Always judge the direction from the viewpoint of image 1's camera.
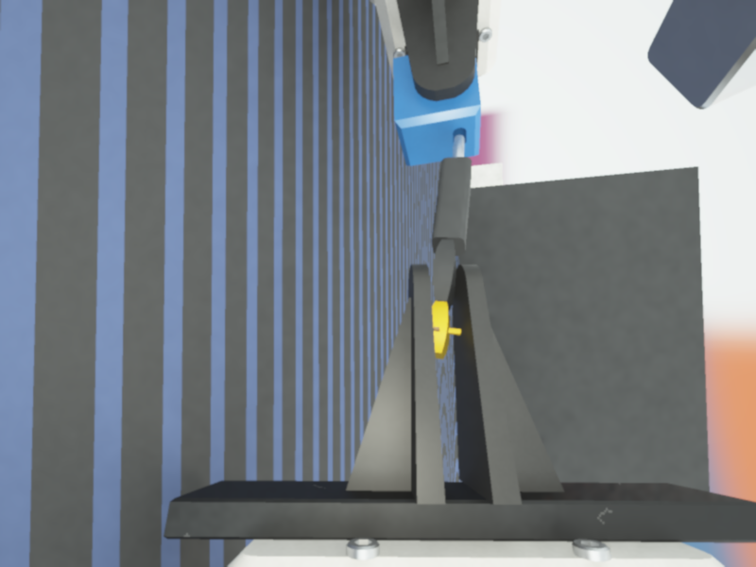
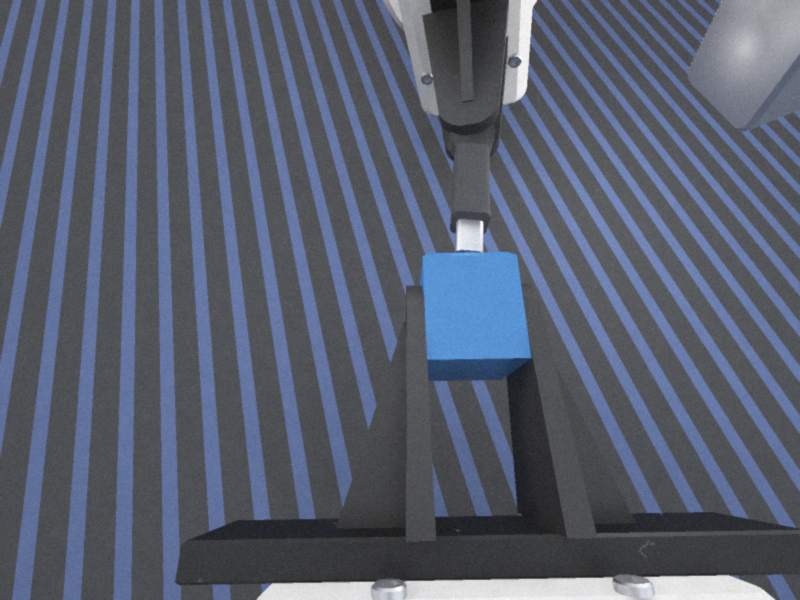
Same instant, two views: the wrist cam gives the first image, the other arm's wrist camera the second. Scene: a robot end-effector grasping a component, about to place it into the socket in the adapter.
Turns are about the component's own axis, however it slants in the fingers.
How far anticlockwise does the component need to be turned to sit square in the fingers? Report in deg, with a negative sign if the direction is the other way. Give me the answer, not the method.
-13

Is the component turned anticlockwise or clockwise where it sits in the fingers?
anticlockwise

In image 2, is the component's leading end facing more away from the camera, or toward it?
toward
